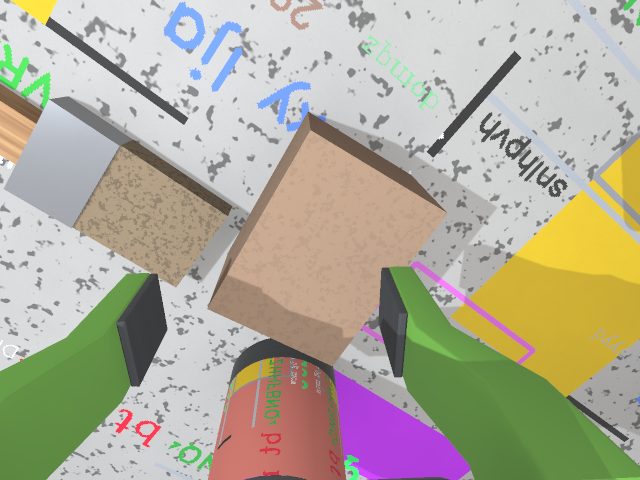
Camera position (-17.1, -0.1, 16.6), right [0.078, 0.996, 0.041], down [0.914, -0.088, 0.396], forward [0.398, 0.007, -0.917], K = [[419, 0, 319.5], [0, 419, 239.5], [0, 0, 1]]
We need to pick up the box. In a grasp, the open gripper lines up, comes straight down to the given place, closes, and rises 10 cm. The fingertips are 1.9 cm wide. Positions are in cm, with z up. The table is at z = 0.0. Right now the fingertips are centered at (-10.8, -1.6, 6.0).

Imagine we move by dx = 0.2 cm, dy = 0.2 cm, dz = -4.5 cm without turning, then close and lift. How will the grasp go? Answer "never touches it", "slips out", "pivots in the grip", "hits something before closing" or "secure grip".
hits something before closing

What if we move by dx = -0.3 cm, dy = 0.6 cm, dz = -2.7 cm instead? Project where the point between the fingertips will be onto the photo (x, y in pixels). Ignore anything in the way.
(292, 249)

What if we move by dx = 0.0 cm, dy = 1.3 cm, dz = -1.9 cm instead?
(314, 265)
